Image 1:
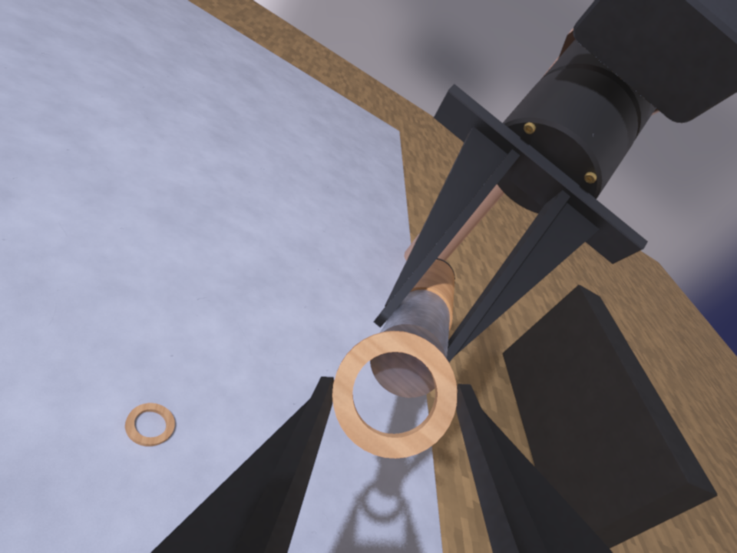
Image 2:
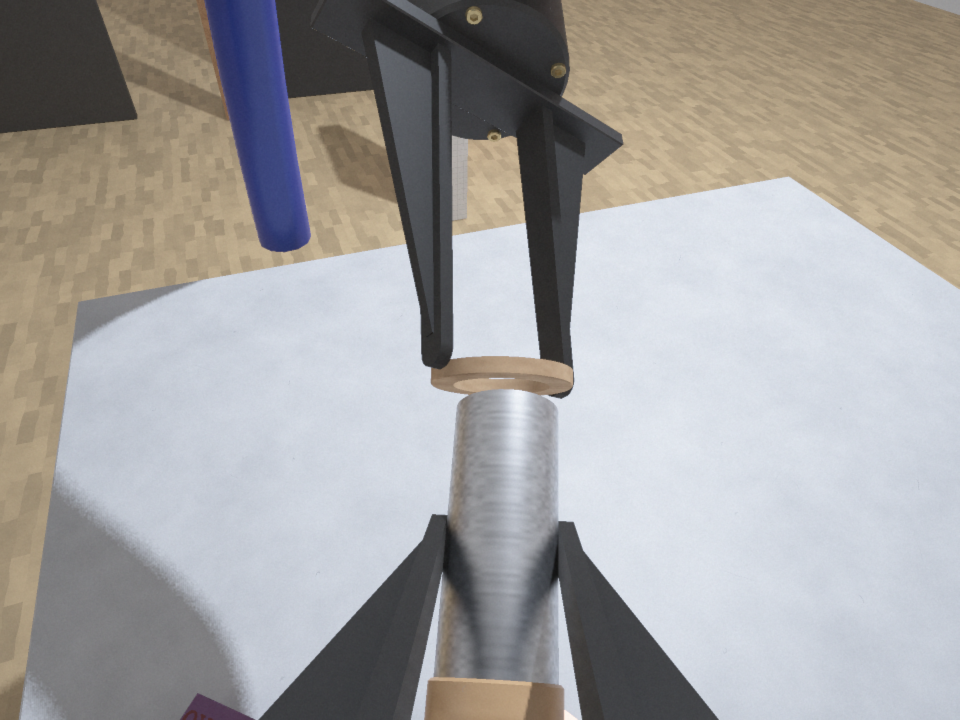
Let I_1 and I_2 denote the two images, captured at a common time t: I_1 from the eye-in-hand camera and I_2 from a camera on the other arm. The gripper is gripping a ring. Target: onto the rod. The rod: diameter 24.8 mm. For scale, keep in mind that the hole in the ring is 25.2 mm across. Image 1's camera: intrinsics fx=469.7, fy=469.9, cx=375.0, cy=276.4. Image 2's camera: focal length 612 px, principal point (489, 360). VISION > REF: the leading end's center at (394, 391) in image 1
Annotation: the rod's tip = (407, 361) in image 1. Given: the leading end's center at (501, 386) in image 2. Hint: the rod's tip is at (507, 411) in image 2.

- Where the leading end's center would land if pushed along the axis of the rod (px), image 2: (499, 422)
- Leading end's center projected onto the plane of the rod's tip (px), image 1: (398, 379)
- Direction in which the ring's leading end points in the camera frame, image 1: [-0.04, 0.05, 1.00]
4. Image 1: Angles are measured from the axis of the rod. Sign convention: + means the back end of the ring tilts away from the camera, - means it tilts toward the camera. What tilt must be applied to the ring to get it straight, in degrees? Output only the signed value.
+15
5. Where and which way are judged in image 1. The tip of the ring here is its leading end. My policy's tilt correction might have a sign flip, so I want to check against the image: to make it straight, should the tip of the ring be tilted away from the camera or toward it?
The tip should be tilted toward the camera.
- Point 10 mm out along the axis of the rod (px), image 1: (404, 372)
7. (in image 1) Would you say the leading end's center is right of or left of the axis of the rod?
Left
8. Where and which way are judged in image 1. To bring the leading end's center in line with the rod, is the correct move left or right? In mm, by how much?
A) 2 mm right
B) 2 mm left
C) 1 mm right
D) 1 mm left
C
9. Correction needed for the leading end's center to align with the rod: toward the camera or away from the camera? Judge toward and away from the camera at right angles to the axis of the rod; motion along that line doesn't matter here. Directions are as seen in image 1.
Toward
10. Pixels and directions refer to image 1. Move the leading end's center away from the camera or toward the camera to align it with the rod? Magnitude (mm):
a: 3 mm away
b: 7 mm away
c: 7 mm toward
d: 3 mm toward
c
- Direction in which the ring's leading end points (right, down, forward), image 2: [-0.02, 0.98, -0.20]
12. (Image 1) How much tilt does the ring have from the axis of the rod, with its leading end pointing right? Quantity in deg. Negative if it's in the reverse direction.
-8
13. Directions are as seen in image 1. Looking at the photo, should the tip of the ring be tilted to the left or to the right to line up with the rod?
To the right.
